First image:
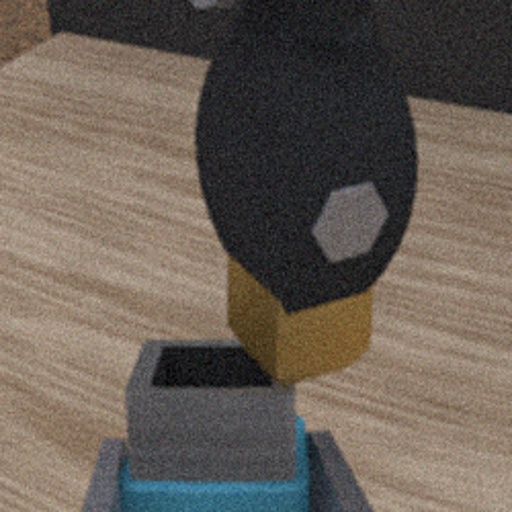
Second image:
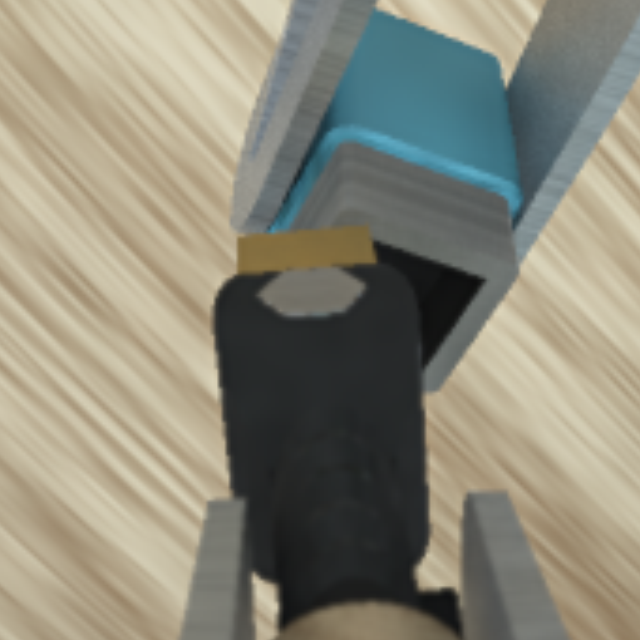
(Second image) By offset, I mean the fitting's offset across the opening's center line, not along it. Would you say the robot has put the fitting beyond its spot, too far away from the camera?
No
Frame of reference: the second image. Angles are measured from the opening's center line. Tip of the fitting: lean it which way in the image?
Right
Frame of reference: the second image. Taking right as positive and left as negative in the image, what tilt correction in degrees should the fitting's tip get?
4°
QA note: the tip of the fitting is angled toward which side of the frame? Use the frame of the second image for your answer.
Left
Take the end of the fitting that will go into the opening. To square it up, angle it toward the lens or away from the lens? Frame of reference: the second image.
Toward the lens
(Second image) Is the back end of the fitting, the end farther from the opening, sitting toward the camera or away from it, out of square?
Toward the camera
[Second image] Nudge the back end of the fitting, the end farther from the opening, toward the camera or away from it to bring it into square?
Away from it
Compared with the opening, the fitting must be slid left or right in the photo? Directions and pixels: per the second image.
Right
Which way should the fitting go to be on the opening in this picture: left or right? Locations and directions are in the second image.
right
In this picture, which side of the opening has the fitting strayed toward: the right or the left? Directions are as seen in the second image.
It has strayed toward the left.
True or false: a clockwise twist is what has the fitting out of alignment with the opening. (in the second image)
False
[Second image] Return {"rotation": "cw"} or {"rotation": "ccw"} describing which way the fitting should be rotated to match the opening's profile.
{"rotation": "cw"}
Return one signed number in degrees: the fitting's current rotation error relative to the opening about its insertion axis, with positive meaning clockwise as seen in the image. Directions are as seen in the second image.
-28
